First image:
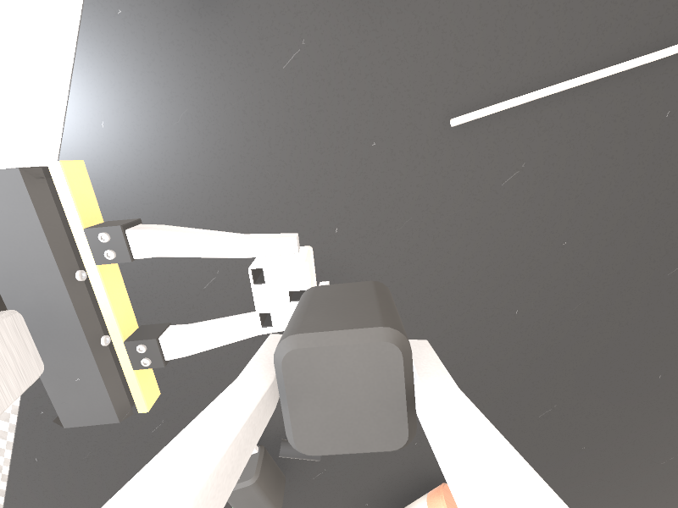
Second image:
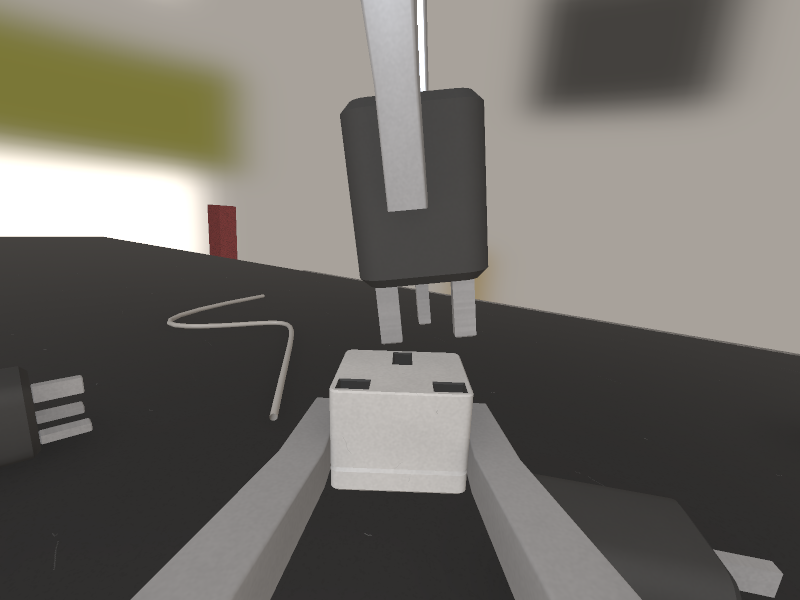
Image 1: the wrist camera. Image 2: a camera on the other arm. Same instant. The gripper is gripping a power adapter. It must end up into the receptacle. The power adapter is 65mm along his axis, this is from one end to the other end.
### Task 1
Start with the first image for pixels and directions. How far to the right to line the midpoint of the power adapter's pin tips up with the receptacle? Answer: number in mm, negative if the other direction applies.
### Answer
-30.4
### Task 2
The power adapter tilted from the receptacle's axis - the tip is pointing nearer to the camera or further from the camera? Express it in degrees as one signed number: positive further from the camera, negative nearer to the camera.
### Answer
6
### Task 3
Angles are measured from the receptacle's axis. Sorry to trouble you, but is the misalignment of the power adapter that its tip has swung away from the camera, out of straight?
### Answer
Yes
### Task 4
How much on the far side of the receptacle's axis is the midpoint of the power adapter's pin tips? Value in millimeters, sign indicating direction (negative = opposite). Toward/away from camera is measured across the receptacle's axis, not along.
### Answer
1.1
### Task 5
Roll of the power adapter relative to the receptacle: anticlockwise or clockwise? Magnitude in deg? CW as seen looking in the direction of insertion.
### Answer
anticlockwise, 2 degrees
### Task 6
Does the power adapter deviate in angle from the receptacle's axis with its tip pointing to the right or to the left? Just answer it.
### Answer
right
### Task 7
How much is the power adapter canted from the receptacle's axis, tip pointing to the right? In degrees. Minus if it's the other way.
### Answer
4
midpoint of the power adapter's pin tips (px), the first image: (349, 309)
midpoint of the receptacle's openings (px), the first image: (283, 297)
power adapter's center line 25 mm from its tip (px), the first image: (348, 332)
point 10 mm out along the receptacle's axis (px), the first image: (279, 307)
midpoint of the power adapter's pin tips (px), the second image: (425, 328)
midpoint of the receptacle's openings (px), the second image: (402, 369)
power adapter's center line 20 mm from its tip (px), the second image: (421, 267)
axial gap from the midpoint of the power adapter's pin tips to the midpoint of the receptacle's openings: 2.3 mm
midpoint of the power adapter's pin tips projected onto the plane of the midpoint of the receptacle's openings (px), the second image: (425, 334)
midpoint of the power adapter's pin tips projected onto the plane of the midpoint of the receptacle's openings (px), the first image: (348, 306)
